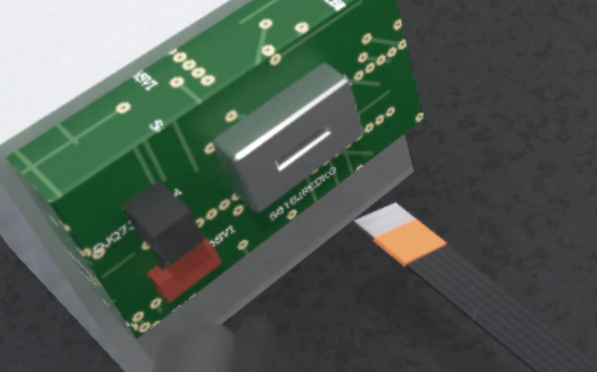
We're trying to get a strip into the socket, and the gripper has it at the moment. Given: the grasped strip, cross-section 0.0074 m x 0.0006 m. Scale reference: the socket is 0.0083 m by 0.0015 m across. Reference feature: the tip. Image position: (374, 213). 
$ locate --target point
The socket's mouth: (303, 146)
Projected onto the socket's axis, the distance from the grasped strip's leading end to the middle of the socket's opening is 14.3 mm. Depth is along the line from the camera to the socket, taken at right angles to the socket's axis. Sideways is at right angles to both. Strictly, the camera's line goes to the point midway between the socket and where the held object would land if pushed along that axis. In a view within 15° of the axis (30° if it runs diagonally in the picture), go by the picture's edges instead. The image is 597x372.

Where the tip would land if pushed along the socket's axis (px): (308, 158)
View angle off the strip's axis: 59 deg
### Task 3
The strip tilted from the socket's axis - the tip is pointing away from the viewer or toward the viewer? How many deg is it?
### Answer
Toward, 2 deg
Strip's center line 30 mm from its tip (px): (538, 344)
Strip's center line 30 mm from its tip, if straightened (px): (533, 344)
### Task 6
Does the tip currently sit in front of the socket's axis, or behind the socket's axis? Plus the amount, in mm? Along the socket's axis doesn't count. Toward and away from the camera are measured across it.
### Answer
Behind, 3 mm
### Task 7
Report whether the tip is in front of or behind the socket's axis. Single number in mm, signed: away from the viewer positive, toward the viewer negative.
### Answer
3
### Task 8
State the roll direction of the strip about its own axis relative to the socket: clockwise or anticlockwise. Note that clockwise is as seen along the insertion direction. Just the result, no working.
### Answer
Clockwise
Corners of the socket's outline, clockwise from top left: (277, 161), (326, 125), (328, 132), (280, 168)
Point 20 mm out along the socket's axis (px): (399, 225)
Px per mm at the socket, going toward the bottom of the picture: 7.5
